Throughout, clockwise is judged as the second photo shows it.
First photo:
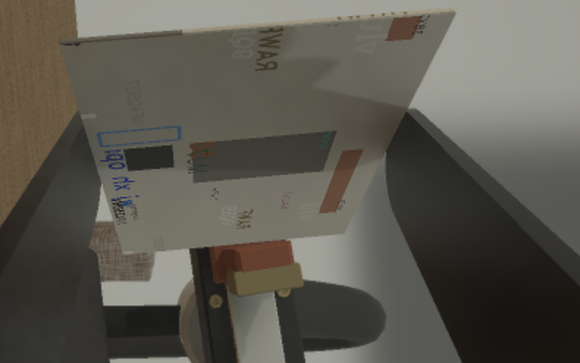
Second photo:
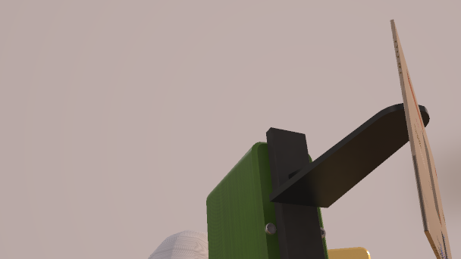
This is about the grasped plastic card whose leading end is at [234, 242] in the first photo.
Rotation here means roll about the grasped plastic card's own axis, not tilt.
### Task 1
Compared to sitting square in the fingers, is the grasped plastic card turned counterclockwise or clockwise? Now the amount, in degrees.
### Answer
clockwise, 6°
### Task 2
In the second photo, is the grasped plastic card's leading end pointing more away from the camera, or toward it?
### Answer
toward
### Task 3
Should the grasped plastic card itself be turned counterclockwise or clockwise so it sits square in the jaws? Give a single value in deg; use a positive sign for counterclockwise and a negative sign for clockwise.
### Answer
6
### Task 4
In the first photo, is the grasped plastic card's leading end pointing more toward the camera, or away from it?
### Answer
away
